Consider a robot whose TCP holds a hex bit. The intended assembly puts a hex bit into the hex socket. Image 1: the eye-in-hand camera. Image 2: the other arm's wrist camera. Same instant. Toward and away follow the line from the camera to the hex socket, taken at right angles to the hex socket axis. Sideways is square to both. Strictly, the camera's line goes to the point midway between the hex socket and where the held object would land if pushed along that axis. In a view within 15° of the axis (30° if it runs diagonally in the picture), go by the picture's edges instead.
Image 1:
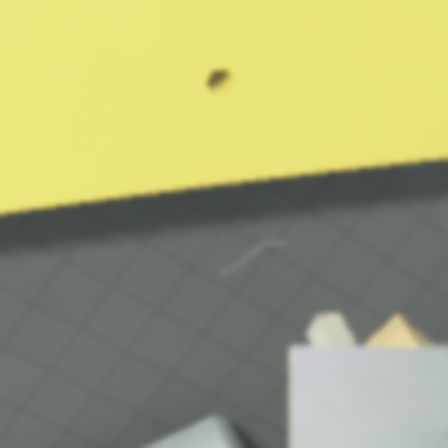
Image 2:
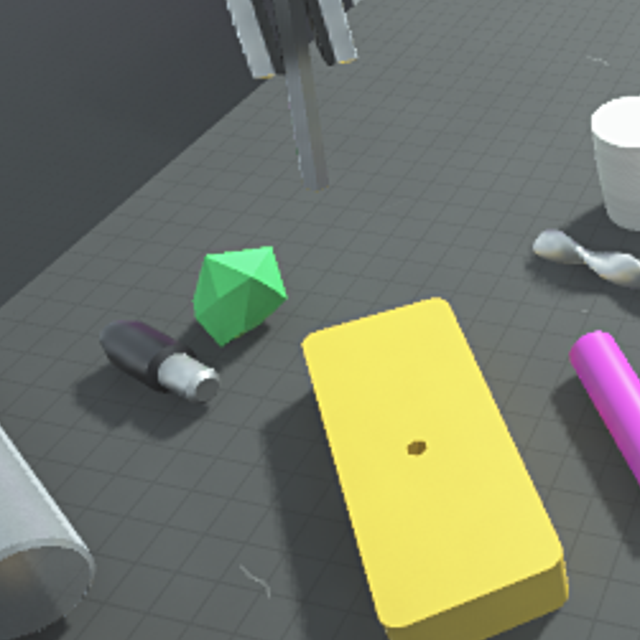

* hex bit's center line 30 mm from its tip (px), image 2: (288, 8)
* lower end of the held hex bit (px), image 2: (316, 186)
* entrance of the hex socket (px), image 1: (220, 81)
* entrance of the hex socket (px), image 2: (416, 447)
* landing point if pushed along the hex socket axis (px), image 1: (209, 97)
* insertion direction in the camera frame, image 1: [-0.24, -0.54, 0.80]
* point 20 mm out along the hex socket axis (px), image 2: (397, 387)
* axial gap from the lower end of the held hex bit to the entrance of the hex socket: 70.1 mm
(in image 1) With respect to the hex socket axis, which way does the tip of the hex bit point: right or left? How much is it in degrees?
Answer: Unclear from this view: somewhere between 7° left and 34° right. A closer look or another angle would help.
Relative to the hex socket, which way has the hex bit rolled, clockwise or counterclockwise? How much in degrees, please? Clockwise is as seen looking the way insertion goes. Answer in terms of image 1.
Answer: Hard to tell from this view: somewhere between 5° clockwise and 25° counterclockwise. I'd look again from closer, or from another side.
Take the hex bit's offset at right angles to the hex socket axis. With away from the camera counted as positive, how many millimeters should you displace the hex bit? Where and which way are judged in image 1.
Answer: -1.6 mm
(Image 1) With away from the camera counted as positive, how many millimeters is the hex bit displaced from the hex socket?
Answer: 1.6 mm
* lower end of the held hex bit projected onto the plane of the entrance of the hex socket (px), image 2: (403, 445)
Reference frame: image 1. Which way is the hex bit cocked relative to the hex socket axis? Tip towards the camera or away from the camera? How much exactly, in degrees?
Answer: Unclear from this view: somewhere between 28° towards and 15° away. A closer look or another angle would help.
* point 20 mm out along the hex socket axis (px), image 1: (247, 130)
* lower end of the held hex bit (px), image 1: (328, 330)
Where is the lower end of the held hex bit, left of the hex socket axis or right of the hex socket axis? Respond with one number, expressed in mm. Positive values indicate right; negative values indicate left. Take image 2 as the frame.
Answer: -2.6
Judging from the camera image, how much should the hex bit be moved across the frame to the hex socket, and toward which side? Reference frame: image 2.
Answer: 2.6 mm toward the right
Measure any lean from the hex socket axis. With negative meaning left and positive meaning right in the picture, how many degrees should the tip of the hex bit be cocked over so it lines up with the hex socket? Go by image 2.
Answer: 9°
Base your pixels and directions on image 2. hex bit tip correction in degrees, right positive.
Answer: 9
